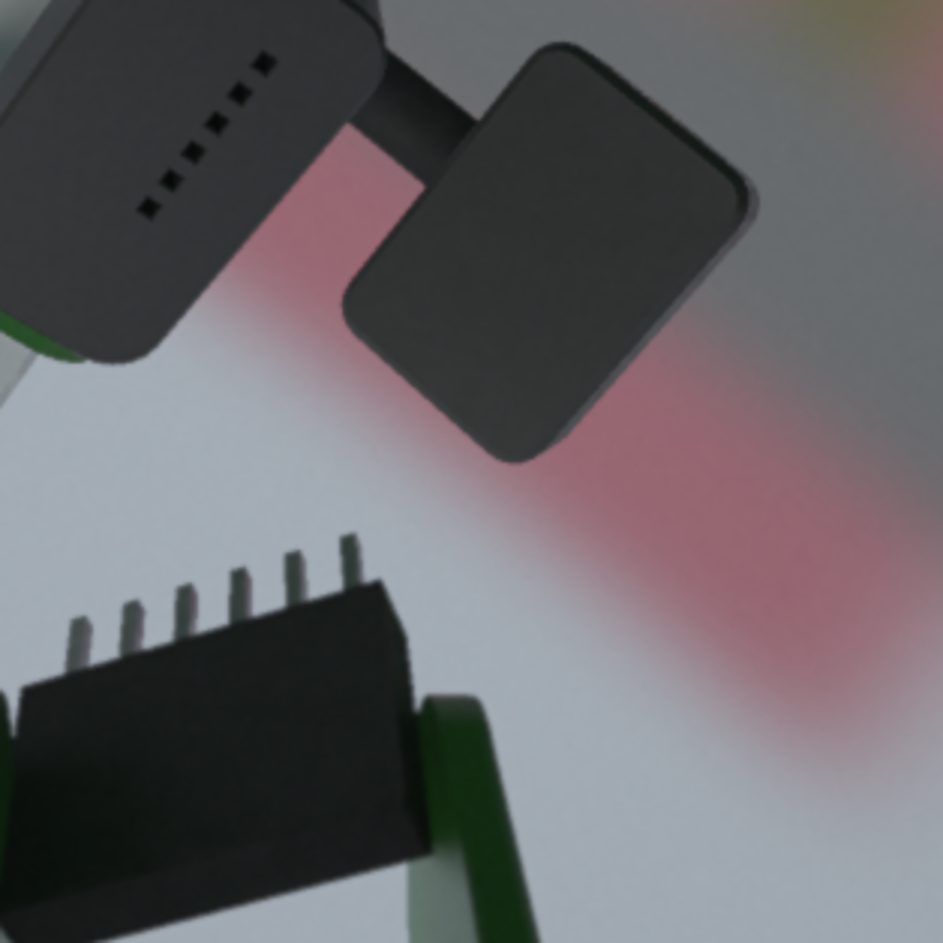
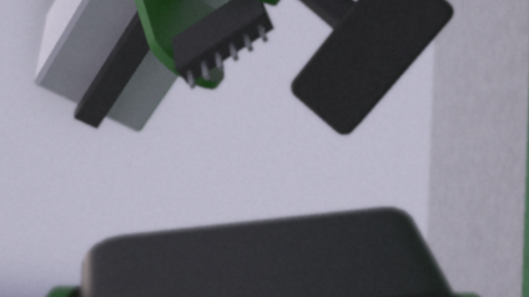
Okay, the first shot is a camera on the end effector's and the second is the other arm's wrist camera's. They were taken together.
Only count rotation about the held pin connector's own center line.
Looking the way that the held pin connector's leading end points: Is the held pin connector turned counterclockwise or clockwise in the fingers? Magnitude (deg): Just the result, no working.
counterclockwise, 23 degrees
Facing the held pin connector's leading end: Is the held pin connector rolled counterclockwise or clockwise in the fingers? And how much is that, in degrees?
clockwise, 23 degrees
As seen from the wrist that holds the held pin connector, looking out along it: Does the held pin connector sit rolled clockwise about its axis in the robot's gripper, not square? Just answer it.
no
